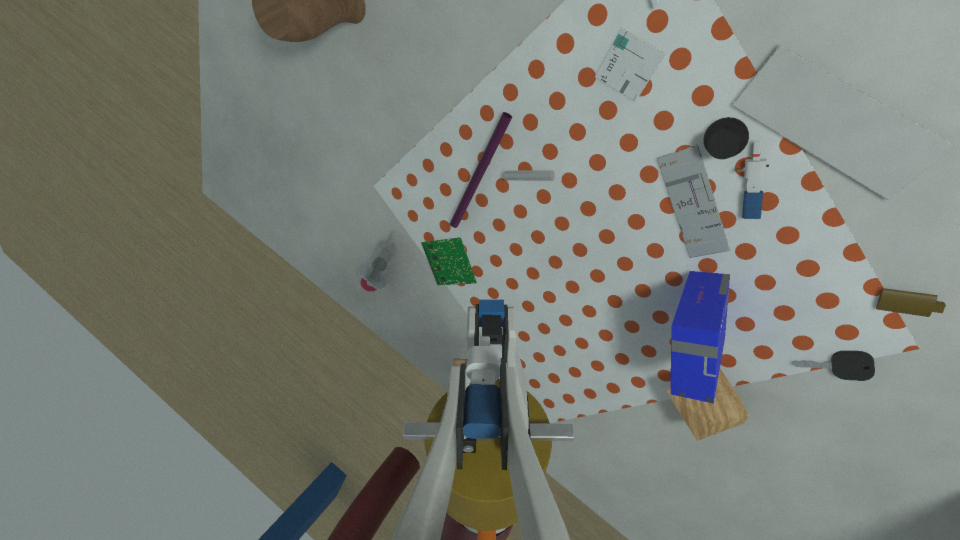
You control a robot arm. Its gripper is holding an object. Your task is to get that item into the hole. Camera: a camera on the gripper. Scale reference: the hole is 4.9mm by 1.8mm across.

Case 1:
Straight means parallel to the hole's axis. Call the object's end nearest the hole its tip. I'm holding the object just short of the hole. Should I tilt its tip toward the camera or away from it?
Toward the camera.
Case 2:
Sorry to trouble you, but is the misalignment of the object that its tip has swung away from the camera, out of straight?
Yes
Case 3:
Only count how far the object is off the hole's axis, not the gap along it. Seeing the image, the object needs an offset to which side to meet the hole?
The right
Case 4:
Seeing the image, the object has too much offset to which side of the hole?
The left
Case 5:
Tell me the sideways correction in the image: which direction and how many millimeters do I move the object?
Right, 3 mm
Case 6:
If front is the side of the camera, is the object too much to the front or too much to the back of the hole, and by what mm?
Too much to the front, 2 mm.
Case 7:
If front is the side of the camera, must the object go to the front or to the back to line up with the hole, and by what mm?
To the back, 2 mm.
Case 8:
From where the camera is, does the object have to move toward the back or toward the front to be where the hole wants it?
back
